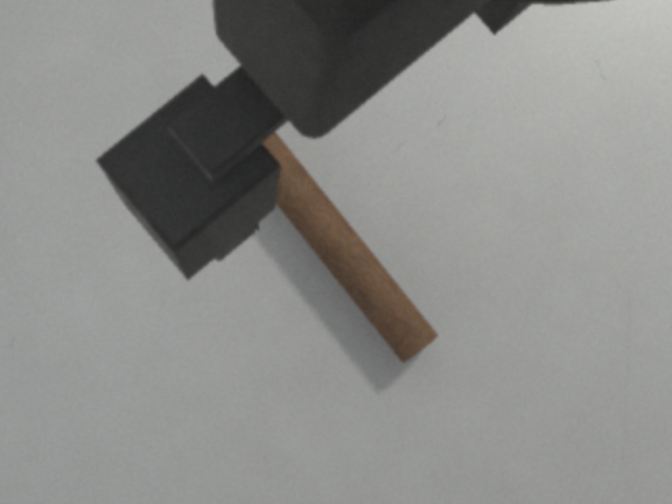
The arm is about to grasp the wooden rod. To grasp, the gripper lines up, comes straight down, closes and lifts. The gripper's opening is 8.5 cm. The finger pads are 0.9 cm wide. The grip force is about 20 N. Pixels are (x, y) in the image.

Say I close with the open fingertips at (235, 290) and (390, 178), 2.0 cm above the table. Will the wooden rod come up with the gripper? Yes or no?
No
